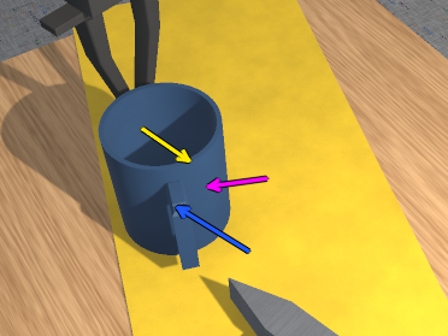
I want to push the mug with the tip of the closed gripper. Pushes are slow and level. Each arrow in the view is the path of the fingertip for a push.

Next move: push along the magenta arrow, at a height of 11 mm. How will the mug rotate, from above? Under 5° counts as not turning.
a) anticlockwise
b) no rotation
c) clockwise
a
